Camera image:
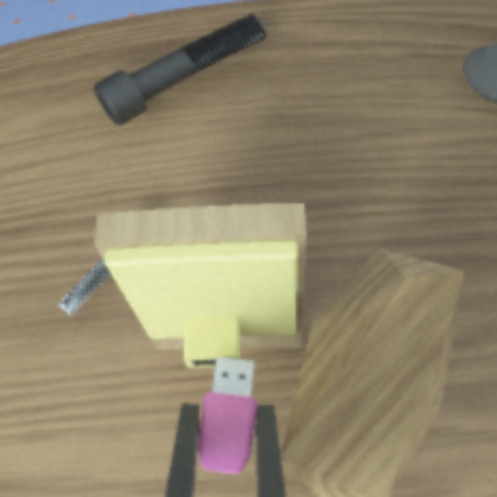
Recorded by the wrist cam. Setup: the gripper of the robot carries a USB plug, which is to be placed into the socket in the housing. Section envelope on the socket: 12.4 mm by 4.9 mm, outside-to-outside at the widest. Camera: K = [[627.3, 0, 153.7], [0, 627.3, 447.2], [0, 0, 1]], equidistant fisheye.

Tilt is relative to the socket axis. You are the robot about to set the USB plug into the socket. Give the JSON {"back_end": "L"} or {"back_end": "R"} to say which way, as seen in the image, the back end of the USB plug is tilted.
{"back_end": "L"}

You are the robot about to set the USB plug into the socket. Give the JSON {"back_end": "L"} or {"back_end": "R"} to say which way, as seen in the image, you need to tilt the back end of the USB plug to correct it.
{"back_end": "R"}

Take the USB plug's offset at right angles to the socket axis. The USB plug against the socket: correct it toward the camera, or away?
away

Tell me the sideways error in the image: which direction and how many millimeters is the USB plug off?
Right, 7 mm
